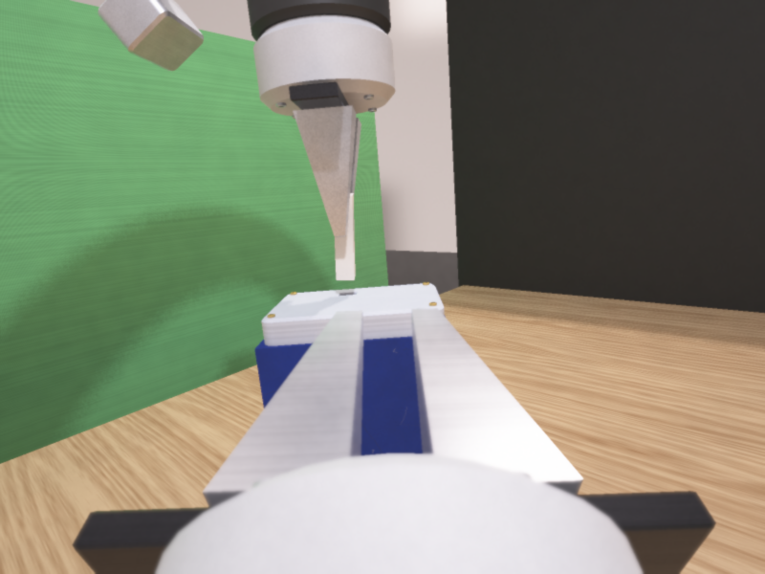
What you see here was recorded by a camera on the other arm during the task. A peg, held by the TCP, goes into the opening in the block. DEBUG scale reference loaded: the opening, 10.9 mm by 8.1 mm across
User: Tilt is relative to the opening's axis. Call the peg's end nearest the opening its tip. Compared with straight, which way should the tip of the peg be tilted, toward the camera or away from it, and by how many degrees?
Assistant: Toward the camera, 10.6°
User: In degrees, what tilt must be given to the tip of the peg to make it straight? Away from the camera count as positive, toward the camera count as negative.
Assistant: -10.6°
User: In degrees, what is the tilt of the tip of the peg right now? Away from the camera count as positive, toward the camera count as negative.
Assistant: +10.6°
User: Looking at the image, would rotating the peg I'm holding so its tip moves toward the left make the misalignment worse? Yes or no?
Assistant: Yes
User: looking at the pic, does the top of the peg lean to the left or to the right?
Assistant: right
